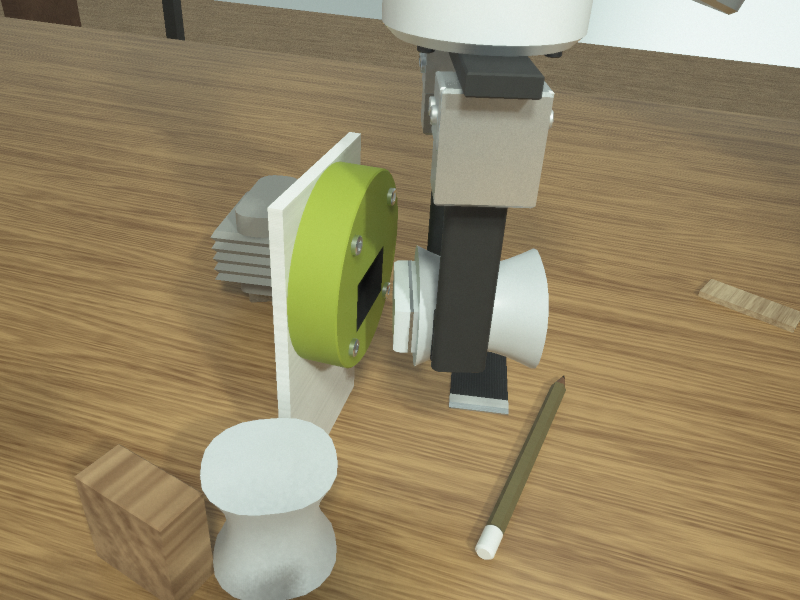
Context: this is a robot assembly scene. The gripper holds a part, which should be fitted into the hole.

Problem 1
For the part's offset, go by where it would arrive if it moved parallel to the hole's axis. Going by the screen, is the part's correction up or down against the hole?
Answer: The correction is up on the screen.
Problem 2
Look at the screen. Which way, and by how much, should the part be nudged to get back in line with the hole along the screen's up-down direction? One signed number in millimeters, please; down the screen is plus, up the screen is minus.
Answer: -4.7 mm
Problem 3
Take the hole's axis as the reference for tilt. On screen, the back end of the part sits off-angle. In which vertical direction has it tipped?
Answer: Up
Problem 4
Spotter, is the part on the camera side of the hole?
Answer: Yes
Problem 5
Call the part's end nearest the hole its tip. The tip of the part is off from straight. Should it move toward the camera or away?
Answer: away
